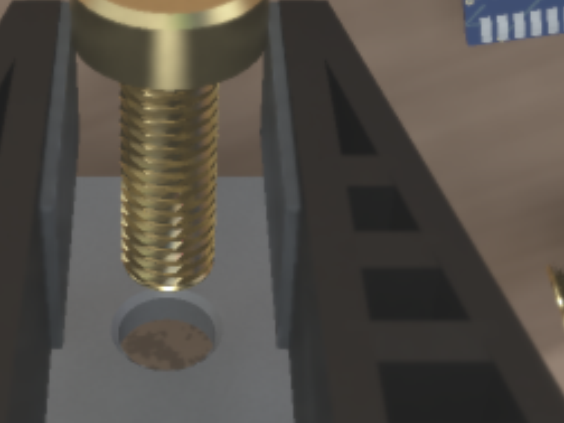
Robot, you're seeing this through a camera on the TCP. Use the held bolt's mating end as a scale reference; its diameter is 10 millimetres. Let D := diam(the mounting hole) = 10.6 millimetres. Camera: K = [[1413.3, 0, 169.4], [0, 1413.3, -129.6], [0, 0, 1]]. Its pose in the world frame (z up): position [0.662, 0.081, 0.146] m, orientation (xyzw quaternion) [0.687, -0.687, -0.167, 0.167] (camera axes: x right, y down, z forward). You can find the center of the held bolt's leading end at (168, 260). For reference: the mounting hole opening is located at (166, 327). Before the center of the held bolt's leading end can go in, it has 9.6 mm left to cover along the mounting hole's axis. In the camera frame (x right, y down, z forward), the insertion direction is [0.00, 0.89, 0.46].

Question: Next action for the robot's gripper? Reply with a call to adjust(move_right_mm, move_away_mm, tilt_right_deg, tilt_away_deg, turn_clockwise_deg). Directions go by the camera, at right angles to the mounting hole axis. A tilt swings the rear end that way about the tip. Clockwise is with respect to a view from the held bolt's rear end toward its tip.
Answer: adjust(-0.2, 0.0, 0, 0, 0)

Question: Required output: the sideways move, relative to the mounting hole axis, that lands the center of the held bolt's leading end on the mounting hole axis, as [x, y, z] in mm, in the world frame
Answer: [0.0, 0.2, 0.0]

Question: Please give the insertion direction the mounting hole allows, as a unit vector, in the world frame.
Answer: [-1.00, 0.00, 0.00]

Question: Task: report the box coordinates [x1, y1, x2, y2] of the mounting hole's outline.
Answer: [118, 292, 215, 364]

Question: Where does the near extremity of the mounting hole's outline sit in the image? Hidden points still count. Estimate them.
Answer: (166, 365)

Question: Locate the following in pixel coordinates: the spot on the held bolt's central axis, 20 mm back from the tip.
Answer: (169, 107)

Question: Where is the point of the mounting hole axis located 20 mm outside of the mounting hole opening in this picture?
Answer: (166, 182)

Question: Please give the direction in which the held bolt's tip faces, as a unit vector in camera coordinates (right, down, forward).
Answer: [0.00, 0.89, 0.46]

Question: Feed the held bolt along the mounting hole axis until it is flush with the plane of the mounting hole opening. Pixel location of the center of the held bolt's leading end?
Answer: (168, 328)
